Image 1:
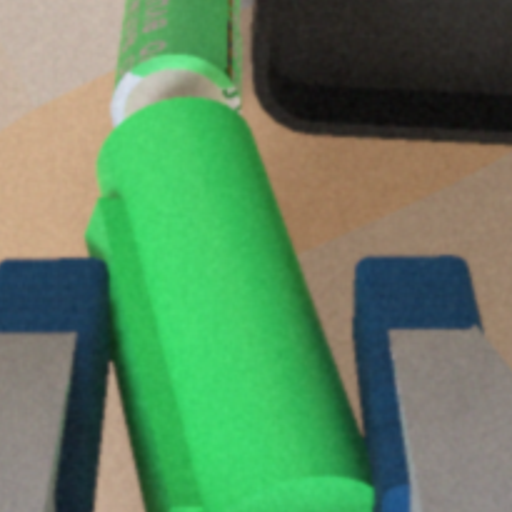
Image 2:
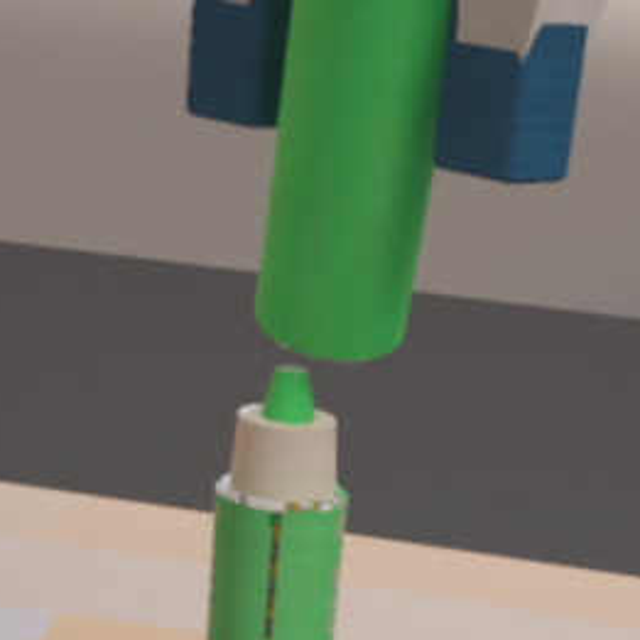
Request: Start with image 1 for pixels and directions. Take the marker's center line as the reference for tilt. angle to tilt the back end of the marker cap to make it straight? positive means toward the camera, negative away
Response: +10°
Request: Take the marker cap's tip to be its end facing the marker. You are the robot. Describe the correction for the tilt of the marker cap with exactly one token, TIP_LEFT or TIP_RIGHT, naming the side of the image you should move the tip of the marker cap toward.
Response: TIP_RIGHT
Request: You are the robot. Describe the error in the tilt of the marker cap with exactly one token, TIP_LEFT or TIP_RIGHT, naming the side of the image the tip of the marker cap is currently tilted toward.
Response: TIP_LEFT
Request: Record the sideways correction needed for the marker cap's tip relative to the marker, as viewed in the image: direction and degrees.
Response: Right, 14°
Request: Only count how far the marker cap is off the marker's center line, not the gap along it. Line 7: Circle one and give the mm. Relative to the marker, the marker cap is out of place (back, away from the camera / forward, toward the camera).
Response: Forward, toward the camera, 5 mm
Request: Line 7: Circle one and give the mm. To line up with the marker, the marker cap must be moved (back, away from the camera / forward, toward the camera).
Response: Back, away from the camera, 5 mm
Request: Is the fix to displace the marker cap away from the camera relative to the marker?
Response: Yes
